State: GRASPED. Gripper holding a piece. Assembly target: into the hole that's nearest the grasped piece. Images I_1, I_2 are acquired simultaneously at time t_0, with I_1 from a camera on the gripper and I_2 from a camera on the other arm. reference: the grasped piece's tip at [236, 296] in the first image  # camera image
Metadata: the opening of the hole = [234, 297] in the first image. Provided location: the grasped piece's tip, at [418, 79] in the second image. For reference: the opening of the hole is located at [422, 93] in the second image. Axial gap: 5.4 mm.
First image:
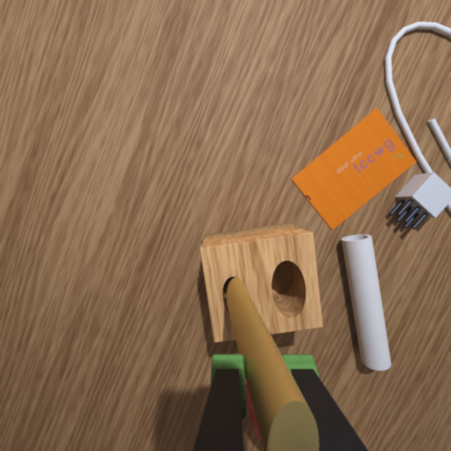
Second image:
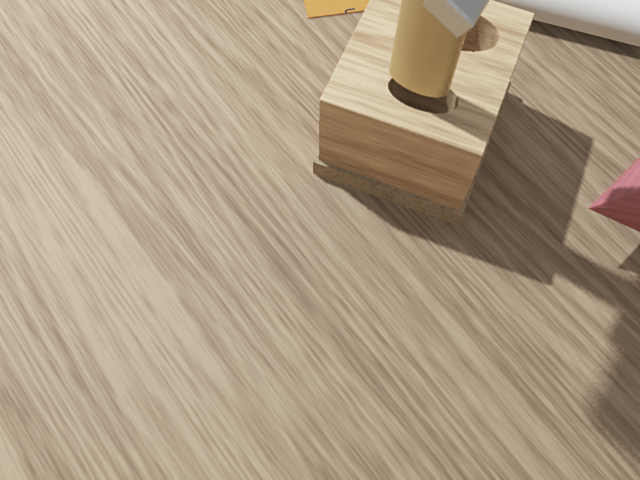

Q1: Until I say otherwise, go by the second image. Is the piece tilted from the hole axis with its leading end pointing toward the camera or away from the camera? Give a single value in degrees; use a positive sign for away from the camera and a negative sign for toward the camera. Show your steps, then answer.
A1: Leading end at [418, 79]
20 mm back along its center line: [428, 37]
If it were straight, that would be at [427, 41]
The difference has a component of 3.8 px away from the camera
At about 2.39 px/mm, that's 3.8 / 2.39 = 1.6 mm
Its back end leans asin(1.6 / 20) = 5° that way, so its leading end points toward the camera
So: -5
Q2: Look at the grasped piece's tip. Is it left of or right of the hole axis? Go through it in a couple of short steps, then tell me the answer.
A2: Leading end at [418, 79], hole at [422, 93]
Gap along the axis ≈ 5.4 mm
Pushed straight in, it lands at [416, 89]
Its miss has a component of 7.0 px left
Scale that way ≈ 2.8 px/mm
Offset = 7.0 / 2.8 = 2.5 mm
So: left
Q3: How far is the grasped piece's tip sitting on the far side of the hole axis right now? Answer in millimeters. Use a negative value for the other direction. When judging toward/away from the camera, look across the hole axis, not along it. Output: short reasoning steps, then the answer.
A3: The second image: leading end at [418, 79], hole at [422, 93]
The first image: leading end at [236, 296], hole at [234, 297]
Let g be the gap along the axis, d the offset away from the second image's camera, and s the offset to the right in the second image
s ≈ -2.5 mm
In the second image it looks 4.2 mm out along the axis: 0.61 g + 0.79 d + 0.01 s = 4.2
In the first image it looks 0.8 mm across the axis (right is positive): 0.99 d + 0.14 s = 0.8
Solving: g = 5.4 mm, d = 1.2 mm
So: 1.2
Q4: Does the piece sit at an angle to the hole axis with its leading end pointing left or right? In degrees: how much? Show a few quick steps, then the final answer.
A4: Leading end at [418, 79]
20 mm back along its center line: [428, 37]
If it were straight, that would be at [427, 41]
The difference has a component of 0.7 px right
At about 3.08 px/mm, that's 0.7 / 3.08 = 0.2 mm
Its back end leans asin(0.2 / 20) = 1° that way, so its leading end points left
So: left, 1°
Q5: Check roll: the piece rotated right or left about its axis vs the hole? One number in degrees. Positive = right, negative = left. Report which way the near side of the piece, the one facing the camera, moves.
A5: -8
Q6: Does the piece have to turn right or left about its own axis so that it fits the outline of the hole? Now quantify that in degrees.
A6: right, 8°
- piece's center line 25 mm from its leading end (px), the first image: [243, 316]
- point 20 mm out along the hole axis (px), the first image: [237, 312]
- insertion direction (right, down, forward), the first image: [-0.02, -0.09, 1.00]
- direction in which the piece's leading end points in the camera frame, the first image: [-0.10, -0.08, 0.99]
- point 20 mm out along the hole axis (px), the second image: [431, 56]
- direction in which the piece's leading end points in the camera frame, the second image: [-0.04, 0.49, 0.87]
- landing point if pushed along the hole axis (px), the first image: [235, 293]
